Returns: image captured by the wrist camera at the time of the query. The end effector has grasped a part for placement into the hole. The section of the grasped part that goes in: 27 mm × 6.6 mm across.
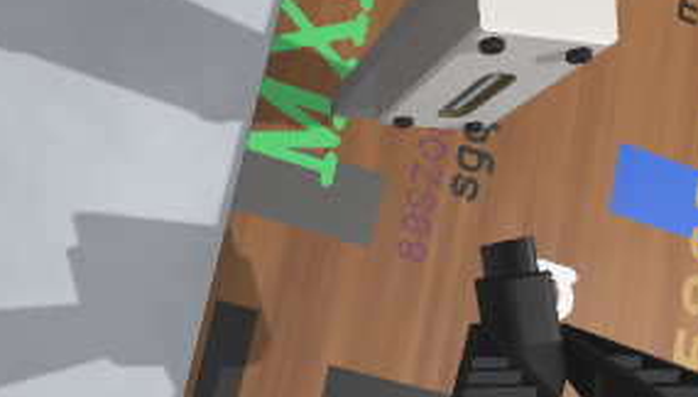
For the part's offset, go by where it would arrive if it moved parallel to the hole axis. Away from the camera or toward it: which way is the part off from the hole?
toward

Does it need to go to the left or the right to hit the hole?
left

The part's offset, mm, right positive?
5.2 mm

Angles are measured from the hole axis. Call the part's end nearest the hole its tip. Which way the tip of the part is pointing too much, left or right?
It points too much to the left.

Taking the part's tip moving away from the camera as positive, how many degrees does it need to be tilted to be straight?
8°

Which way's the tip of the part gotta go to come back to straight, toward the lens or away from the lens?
Away

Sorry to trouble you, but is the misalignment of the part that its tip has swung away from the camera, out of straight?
No
